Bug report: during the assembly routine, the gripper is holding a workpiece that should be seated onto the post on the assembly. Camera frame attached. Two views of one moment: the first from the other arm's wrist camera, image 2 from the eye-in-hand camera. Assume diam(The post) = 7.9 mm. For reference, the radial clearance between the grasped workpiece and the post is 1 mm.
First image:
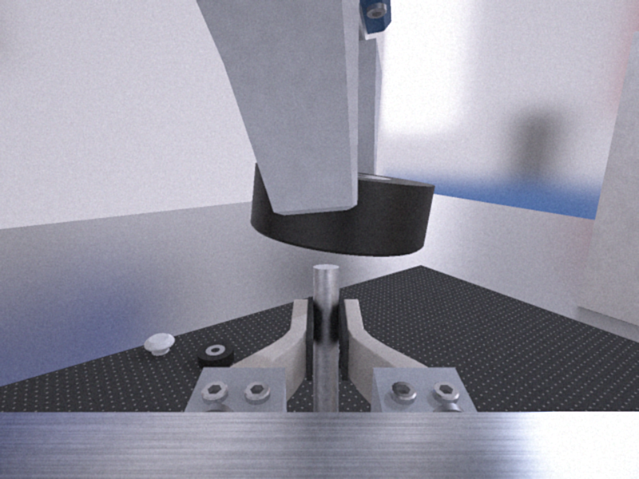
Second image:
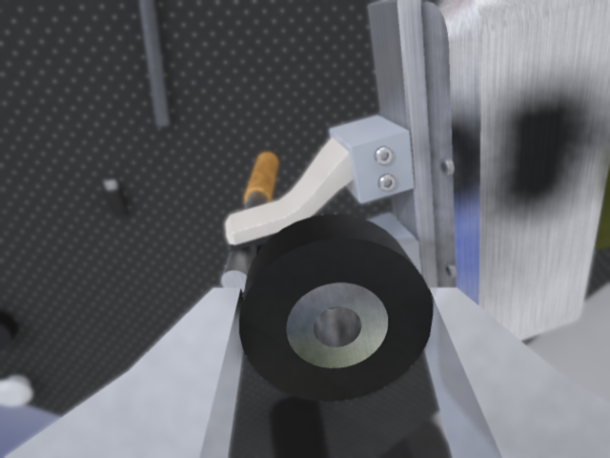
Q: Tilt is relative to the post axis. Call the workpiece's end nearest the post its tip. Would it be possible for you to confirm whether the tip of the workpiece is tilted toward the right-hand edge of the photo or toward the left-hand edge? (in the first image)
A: It is tilted toward the left-hand edge.

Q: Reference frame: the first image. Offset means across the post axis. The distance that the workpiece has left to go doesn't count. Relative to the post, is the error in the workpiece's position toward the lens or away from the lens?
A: Toward the lens

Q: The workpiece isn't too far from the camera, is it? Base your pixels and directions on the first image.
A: No, it isn't.

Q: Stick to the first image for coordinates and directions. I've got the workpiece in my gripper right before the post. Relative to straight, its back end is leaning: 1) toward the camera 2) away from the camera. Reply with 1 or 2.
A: 1

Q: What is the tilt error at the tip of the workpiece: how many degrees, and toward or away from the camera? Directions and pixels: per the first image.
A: 5° away from the camera

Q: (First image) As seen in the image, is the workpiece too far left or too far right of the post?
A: Too far right

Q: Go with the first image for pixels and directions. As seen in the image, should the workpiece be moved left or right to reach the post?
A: Left
